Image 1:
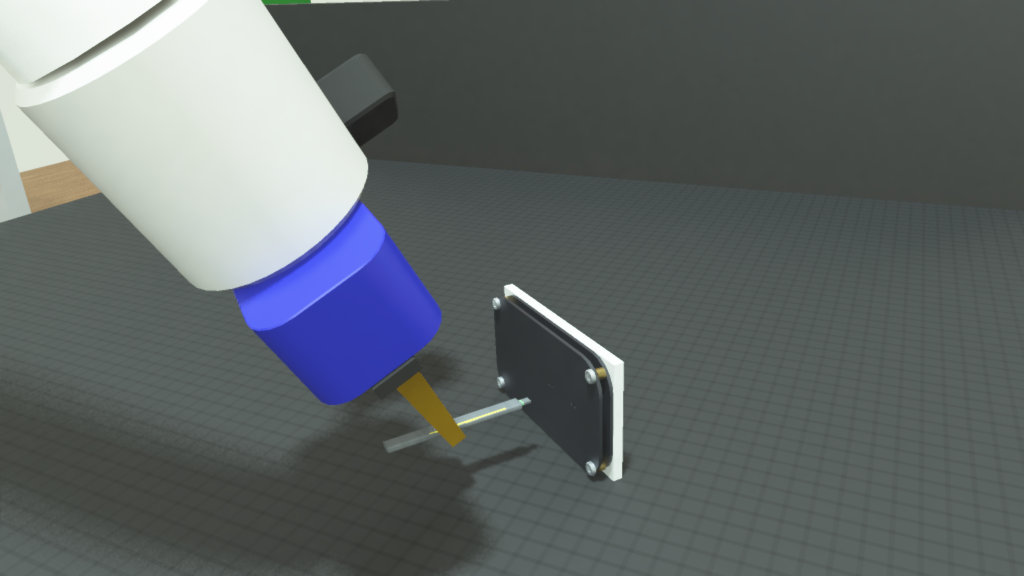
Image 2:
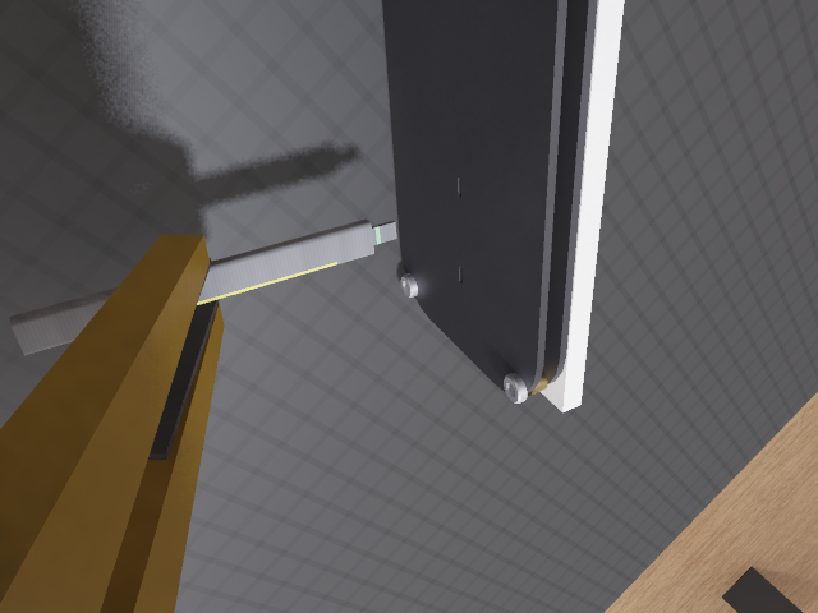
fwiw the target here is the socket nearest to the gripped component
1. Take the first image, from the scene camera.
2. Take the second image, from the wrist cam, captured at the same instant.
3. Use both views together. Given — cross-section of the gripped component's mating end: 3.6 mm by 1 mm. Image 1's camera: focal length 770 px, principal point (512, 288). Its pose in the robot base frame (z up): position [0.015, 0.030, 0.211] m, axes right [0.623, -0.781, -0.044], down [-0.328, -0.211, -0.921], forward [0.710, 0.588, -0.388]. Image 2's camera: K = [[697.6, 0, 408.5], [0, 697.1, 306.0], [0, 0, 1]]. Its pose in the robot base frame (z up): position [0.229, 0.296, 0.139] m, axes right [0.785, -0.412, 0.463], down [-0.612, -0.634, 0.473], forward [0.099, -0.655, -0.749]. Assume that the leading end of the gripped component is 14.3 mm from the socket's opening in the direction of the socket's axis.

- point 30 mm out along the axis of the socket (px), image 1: (492, 403)
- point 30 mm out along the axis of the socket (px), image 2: (317, 227)
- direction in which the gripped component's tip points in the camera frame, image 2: [0.89, -0.29, 0.34]
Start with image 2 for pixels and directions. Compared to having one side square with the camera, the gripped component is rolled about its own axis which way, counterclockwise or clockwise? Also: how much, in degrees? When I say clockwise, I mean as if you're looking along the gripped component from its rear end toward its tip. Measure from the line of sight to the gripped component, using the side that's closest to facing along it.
Can't tell exactly from this view: somewhere between 43 degrees clockwise and 10 degrees clockwise. I'd look again from closer, or from another side.
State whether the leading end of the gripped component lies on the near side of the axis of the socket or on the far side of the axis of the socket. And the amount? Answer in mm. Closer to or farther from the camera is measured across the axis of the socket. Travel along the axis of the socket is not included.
far side, 3.1 mm
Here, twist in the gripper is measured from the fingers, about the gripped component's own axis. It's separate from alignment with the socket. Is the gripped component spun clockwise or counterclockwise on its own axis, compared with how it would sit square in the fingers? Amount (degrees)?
Hard to tell from this view: probably between 1 degree counterclockwise and 32 degrees counterclockwise. I'd look again from closer, or from another side.
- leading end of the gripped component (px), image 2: (395, 229)
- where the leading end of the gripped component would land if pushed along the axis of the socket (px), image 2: (458, 211)
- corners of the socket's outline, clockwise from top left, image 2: (457, 177), (460, 179), (461, 197), (458, 195)
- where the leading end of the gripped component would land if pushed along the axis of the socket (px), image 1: (556, 391)
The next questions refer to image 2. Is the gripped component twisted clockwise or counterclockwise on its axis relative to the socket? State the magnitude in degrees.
Hard to tell from this view: somewhere between 22 degrees clockwise and 8 degrees counterclockwise. A closer look or another angle would help.
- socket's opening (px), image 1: (550, 385)
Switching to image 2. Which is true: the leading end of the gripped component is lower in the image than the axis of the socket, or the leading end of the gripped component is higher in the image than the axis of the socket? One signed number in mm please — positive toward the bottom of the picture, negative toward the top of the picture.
4.4
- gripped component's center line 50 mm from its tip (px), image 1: (425, 434)
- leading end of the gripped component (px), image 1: (529, 400)
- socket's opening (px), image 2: (459, 187)
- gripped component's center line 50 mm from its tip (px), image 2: (130, 304)
